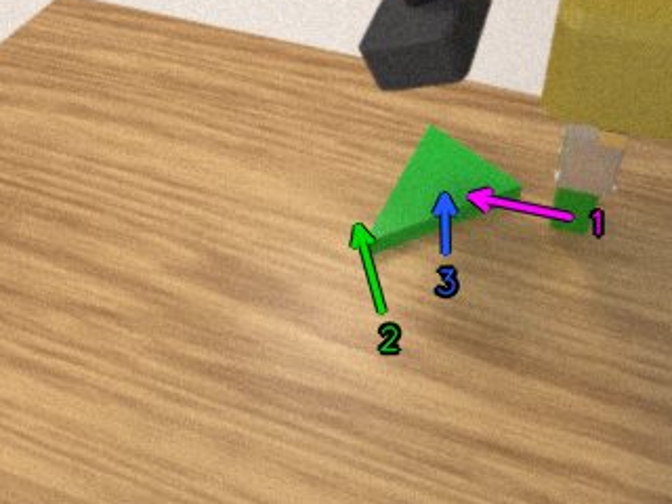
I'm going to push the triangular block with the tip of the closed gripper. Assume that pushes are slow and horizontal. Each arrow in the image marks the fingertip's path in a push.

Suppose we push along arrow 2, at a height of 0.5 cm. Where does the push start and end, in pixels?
From (381, 311) to (358, 227)

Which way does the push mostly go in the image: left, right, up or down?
up

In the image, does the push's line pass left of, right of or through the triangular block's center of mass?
Left of it

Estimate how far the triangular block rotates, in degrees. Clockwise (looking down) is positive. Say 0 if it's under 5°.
24
